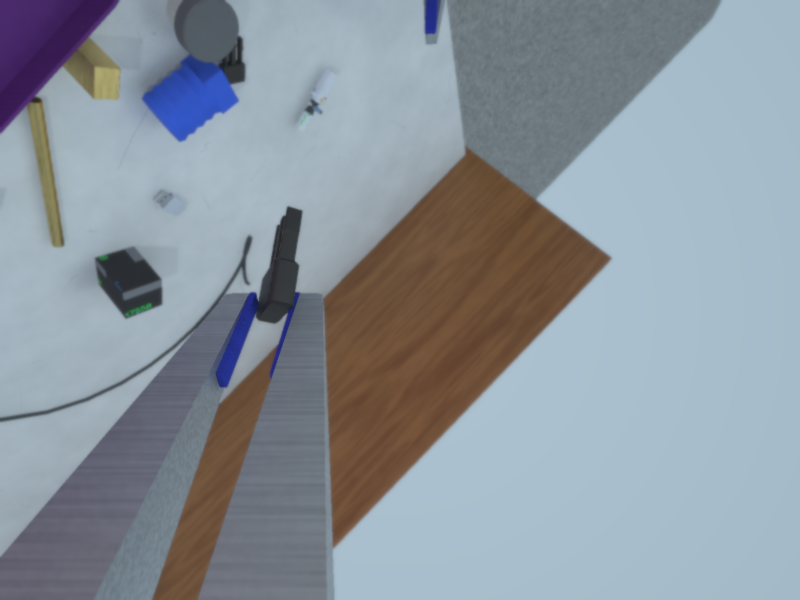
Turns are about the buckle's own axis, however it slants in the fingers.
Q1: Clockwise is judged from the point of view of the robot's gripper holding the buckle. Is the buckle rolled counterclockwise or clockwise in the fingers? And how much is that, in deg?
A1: Clockwise, 27°

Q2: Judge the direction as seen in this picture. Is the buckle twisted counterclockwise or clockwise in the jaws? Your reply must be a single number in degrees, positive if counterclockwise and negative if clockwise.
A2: -27

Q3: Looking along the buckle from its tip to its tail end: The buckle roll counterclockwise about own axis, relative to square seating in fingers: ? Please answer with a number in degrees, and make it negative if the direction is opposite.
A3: +27

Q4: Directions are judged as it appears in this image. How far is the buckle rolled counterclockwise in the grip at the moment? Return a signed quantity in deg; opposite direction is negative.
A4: -27
